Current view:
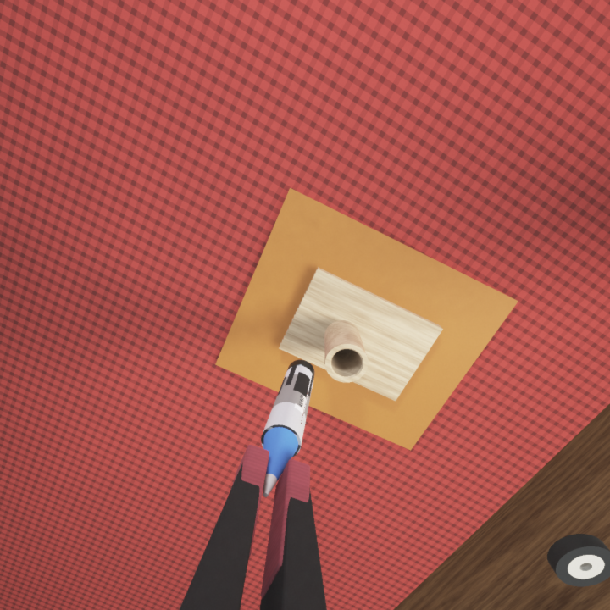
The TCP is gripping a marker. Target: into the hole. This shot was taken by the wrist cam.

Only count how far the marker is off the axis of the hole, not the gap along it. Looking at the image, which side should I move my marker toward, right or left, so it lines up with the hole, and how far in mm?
Right, 27 mm
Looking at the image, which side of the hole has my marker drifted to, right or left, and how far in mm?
Left, 27 mm
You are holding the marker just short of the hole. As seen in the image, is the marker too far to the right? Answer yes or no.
No
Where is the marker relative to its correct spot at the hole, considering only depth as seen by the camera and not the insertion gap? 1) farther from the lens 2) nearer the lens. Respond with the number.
1
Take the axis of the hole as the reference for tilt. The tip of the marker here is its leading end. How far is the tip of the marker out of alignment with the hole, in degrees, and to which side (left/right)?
4 degrees, right
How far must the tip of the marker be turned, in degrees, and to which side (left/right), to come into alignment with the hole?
4 degrees, left
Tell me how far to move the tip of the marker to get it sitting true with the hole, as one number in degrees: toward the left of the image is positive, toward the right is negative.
4°
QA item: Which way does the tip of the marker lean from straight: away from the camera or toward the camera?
The tip leans 2° away from the camera.
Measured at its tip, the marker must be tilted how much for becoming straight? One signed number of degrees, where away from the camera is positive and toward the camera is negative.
-2°
